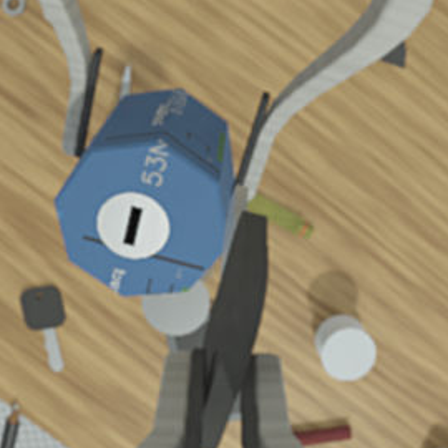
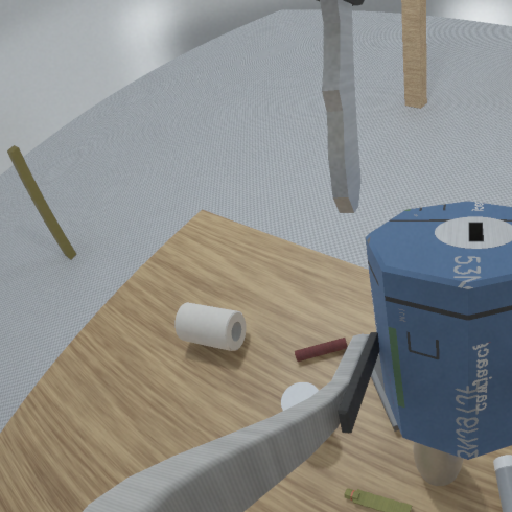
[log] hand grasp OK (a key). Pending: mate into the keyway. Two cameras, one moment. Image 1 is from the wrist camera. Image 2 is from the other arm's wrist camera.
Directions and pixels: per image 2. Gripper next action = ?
Shift the key 19.6 mm right and 14.8 mm away from the camera. Then guide it straight in.

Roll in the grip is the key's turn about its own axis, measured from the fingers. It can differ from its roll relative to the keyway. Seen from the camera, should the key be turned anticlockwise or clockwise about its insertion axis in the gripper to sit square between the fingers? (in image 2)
Anticlockwise

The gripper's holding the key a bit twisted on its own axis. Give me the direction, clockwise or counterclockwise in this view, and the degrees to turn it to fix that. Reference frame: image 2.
Counterclockwise, 14°
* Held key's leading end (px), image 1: (237, 197)
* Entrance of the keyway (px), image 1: (132, 226)
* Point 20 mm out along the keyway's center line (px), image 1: (114, 276)
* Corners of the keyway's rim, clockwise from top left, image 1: (131, 204), (143, 208), (134, 247), (122, 243)
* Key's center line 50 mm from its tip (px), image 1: (224, 370)
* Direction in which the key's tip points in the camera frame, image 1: [0.06, -0.44, 0.90]
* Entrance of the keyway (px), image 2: (475, 231)
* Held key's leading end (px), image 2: (349, 209)
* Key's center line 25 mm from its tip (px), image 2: (336, 25)
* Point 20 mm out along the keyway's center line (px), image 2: (476, 119)
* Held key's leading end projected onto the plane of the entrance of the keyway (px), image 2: (356, 276)
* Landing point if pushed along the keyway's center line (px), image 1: (239, 175)

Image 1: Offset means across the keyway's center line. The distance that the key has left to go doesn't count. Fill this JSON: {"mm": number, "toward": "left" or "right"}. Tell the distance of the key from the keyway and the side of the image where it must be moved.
{"mm": 18.4, "toward": "left"}
